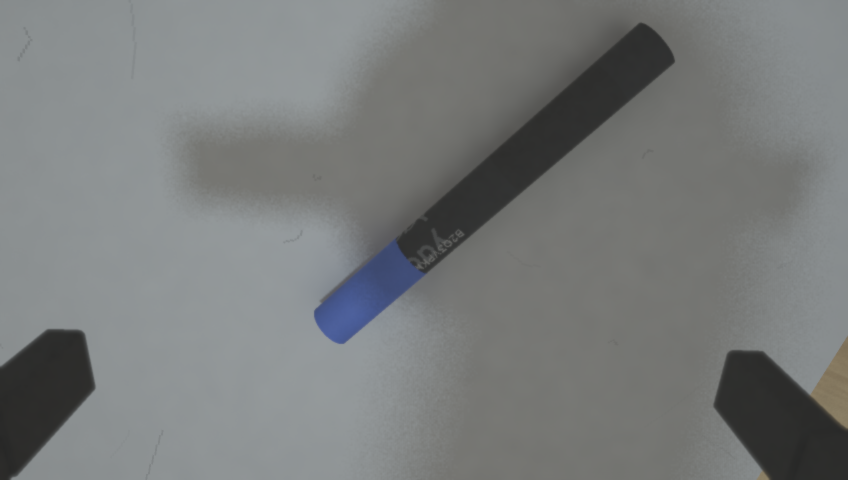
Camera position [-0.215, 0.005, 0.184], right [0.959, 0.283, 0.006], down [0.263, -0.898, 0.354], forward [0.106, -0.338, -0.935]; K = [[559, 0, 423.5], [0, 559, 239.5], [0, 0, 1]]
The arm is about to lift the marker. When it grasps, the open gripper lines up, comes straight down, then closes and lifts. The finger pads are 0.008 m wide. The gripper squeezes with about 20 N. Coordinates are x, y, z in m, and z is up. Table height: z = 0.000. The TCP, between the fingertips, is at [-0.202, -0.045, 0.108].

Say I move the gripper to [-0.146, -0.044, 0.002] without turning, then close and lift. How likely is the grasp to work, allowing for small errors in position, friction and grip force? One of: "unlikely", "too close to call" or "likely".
unlikely

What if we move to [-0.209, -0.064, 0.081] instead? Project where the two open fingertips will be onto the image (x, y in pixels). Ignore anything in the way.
[120, 358] and [589, 372]
